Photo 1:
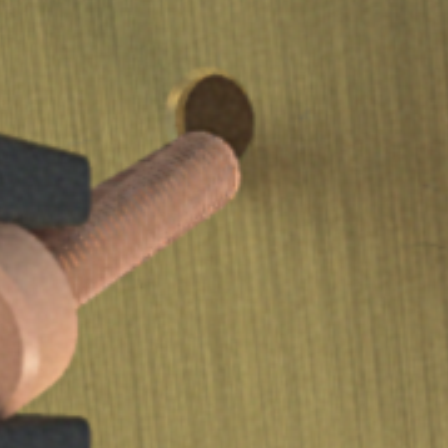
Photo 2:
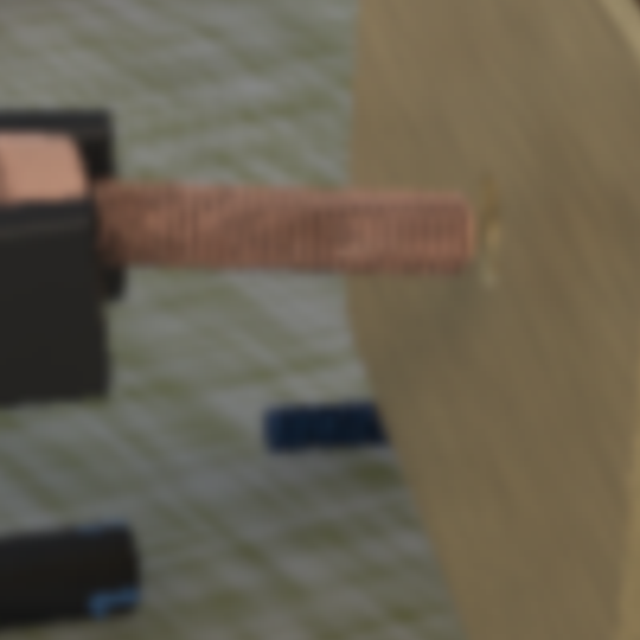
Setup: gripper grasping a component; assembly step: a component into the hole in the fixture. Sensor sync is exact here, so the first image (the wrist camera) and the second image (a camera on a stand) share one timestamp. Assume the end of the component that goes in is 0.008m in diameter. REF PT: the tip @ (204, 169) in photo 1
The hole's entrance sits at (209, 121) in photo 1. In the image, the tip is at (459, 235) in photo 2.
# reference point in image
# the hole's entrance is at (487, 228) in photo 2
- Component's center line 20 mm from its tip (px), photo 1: (105, 233)
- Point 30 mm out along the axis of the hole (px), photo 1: (9, 150)
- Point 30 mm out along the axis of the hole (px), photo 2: (167, 233)
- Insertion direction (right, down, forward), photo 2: [0.98, 0.00, 0.21]
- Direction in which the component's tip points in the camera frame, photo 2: [0.91, 0.06, 0.41]
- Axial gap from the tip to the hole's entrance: 4 mm
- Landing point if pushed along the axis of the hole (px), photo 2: (497, 234)
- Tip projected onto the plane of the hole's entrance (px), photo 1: (225, 166)

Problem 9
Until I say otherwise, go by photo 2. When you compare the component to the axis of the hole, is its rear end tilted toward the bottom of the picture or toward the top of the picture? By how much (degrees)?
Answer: 2 deg up

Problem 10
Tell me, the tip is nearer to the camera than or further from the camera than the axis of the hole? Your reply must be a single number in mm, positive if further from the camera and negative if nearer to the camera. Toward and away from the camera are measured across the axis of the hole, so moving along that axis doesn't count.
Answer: -5

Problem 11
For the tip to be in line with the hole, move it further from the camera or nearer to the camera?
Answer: Further

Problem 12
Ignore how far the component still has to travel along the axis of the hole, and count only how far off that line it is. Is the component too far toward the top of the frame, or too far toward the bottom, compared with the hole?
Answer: Too far toward the bottom

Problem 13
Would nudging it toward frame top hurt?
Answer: No

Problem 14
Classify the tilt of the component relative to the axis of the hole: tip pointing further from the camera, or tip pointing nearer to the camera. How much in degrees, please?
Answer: 12 deg further
